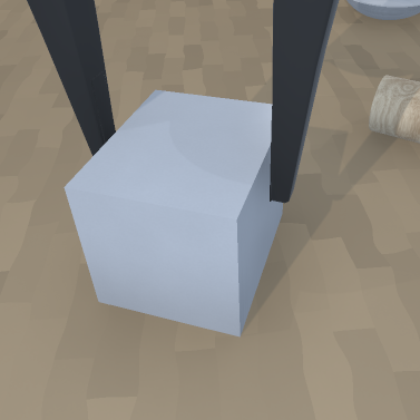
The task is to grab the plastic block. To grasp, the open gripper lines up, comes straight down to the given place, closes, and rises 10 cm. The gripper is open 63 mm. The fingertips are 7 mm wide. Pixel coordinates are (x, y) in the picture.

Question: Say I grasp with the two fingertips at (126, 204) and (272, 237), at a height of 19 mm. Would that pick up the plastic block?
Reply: Yes
